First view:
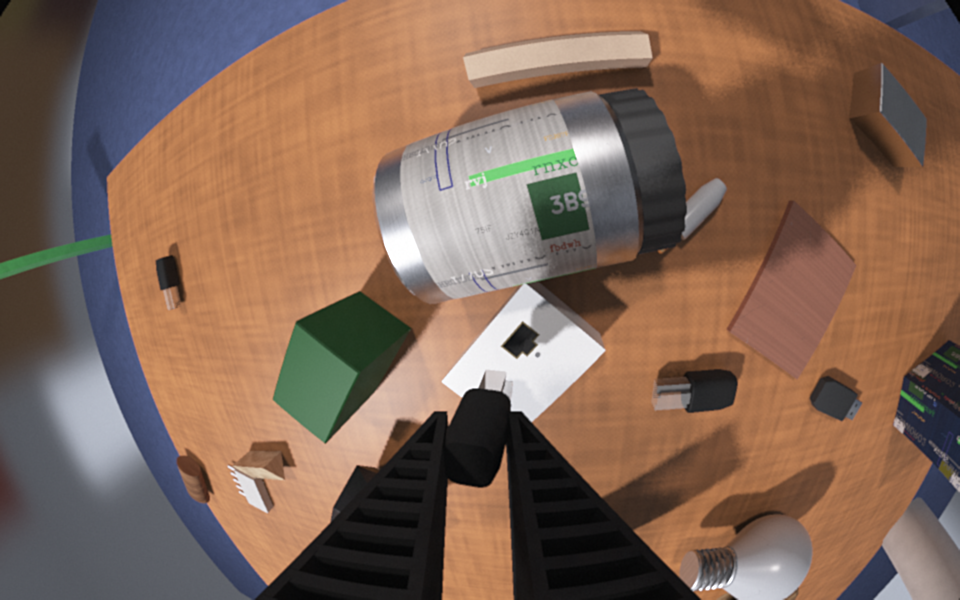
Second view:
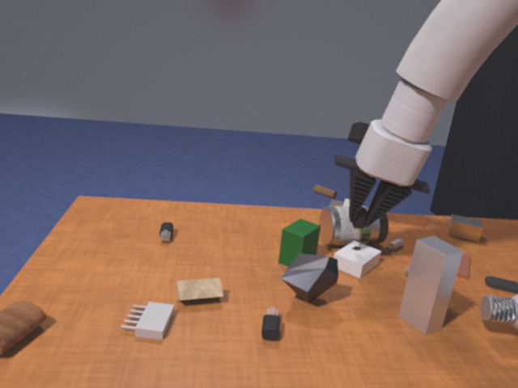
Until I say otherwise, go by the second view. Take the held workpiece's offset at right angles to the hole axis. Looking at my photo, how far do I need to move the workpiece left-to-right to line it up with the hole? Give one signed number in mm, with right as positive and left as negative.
+3 mm

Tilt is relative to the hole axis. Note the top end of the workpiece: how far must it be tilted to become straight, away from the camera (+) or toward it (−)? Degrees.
2°

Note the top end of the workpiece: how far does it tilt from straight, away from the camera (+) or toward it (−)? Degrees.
-2°

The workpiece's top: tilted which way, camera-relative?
Toward the camera.

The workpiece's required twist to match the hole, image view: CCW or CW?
CW

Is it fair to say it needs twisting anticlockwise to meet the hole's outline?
No

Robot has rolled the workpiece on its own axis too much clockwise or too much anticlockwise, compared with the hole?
anticlockwise

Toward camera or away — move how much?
9 mm away from the camera.
